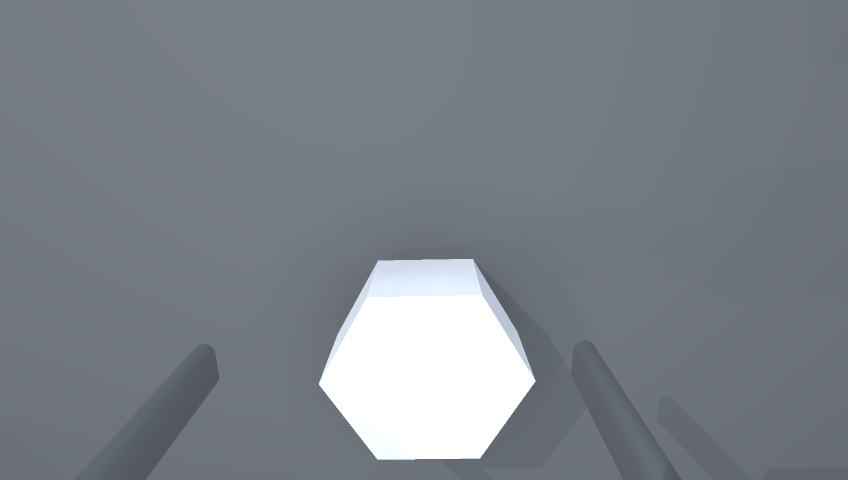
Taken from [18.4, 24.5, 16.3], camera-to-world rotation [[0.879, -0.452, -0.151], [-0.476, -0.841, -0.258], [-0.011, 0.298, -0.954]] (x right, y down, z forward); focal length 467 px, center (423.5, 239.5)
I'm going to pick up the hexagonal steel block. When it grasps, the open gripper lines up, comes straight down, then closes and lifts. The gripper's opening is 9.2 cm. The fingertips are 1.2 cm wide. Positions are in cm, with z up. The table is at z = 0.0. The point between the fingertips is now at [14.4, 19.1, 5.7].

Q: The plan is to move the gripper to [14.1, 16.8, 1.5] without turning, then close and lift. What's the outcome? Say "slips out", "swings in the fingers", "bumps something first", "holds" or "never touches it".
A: holds

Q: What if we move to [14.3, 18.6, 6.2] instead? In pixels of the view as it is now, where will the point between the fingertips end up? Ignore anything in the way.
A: [398, 388]

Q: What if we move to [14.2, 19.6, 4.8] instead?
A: [380, 332]

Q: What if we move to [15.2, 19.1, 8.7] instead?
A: [419, 429]

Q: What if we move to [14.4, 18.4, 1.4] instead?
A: [412, 310]

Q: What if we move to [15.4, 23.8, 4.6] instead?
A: [339, 177]

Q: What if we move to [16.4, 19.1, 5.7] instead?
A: [460, 327]

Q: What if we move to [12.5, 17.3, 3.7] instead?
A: [374, 393]

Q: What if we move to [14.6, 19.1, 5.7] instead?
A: [398, 357]
